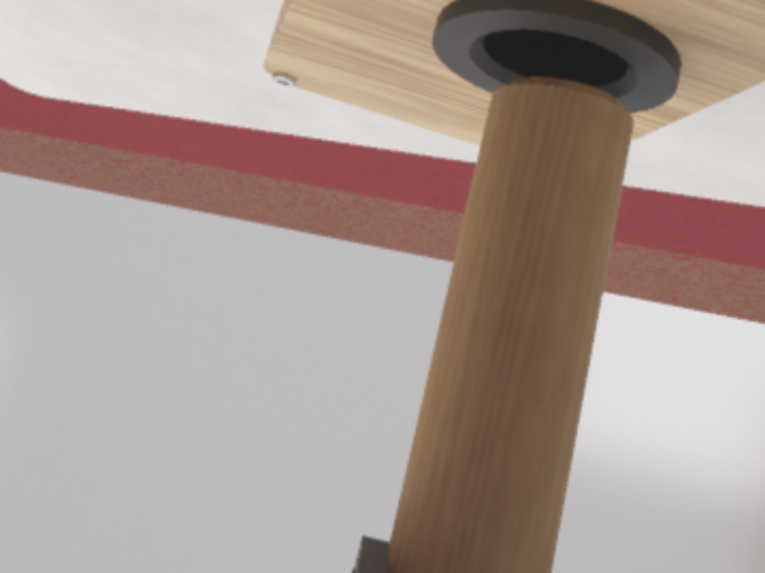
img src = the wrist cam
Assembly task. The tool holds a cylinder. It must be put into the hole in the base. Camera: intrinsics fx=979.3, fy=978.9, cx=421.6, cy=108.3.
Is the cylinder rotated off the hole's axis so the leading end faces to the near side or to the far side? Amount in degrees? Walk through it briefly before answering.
If it were straight, the cylinder would be seen about 69° from end-on
It's seen about 72° from end-on
Its rear end leans 72 - 69 = 3° to the far side, so its leading end points to the near side
Answer: 3 degrees to the near side

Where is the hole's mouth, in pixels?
(552, 67)

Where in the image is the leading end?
(564, 100)

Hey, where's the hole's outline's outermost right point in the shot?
(625, 82)

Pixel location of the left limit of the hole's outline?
(480, 53)

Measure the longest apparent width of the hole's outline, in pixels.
148

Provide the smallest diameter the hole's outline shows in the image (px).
56

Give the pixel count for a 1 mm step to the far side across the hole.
2.2

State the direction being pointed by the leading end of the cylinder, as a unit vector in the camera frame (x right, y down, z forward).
[0.23, -0.93, 0.28]

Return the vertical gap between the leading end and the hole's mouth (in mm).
5.0

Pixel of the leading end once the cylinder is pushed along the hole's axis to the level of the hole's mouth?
(569, 73)
